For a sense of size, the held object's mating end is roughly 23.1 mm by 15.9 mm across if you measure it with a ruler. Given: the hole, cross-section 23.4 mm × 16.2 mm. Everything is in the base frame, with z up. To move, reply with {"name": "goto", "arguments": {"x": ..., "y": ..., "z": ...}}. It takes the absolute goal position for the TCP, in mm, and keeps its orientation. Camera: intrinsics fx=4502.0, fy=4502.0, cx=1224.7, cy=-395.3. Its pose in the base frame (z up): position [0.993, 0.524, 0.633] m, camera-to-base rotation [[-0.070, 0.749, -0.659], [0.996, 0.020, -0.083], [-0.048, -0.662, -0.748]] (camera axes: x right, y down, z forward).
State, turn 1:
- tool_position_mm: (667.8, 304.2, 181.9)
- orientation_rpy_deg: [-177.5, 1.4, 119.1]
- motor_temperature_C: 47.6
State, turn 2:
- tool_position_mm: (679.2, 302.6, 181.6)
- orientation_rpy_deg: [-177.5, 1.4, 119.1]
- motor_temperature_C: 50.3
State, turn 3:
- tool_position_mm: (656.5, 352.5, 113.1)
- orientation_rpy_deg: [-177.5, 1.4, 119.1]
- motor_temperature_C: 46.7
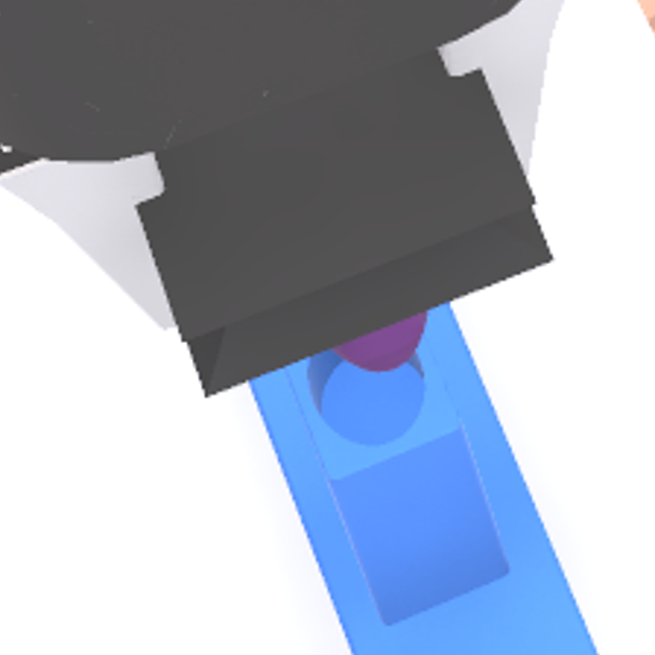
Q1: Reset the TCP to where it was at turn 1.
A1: {"name": "goto", "arguments": {"x": 667.8, "y": 304.2, "z": 181.9}}
